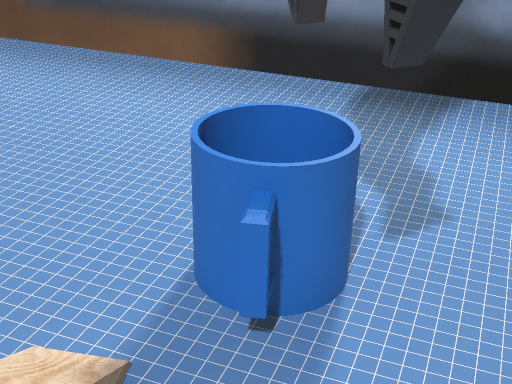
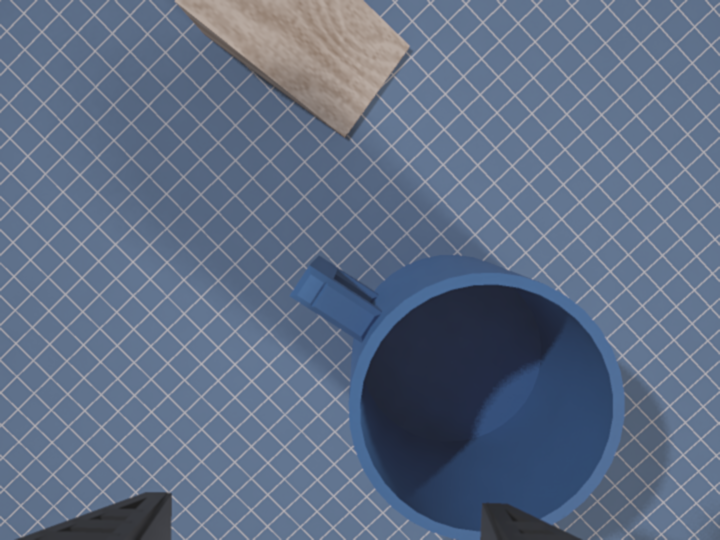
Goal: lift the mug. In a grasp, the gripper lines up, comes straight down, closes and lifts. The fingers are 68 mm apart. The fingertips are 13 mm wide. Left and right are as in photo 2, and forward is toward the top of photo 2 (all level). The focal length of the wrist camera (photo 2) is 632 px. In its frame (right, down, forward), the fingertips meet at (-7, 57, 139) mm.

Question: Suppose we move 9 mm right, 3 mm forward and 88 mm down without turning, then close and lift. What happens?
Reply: It's held firmly, and lifts cleanly.

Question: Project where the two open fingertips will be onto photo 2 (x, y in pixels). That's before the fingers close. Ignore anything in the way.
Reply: (269, 393) and (458, 399)

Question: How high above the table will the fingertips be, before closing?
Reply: 48 mm

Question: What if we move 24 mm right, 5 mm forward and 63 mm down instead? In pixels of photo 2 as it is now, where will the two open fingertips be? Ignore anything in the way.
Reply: (306, 410) and (520, 417)
